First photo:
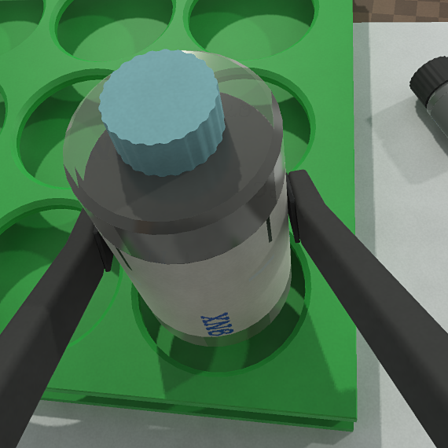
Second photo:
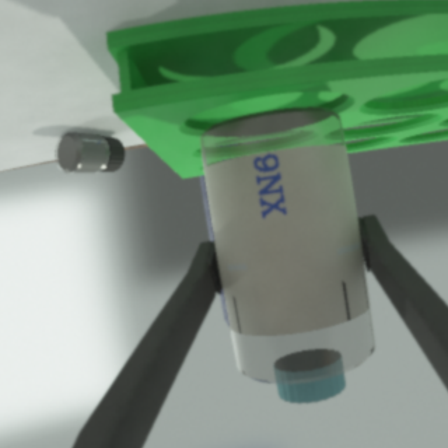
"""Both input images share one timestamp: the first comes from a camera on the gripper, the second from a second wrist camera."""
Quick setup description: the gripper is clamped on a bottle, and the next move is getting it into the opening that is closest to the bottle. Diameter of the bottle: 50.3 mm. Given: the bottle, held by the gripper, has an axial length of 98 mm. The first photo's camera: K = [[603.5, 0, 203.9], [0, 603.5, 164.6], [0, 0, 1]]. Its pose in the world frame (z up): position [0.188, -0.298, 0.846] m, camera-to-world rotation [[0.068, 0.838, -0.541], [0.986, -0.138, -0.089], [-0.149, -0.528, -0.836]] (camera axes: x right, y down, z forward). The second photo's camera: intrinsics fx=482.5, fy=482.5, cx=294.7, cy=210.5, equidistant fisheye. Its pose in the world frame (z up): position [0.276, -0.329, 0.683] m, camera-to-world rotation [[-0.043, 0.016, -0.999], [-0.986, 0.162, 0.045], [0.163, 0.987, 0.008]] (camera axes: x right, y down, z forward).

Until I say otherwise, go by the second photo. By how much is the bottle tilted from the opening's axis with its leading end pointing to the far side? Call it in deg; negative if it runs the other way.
0

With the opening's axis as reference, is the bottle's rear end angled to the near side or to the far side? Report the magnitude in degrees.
0°

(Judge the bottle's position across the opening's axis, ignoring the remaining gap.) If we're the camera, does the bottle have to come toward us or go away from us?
toward us

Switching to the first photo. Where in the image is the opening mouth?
(219, 283)

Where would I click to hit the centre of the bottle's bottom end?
(217, 274)

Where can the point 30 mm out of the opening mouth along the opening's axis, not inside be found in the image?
(206, 247)

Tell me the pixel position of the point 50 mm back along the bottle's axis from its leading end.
(194, 204)

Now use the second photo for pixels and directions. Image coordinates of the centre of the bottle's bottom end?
(269, 123)

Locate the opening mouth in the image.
(267, 116)

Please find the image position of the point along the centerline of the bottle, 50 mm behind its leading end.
(291, 263)

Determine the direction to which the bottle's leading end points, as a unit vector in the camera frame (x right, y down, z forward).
[-0.16, -0.99, -0.01]

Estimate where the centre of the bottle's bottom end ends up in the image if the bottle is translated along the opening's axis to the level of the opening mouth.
(268, 118)

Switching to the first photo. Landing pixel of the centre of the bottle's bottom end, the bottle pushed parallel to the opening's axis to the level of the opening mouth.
(218, 276)
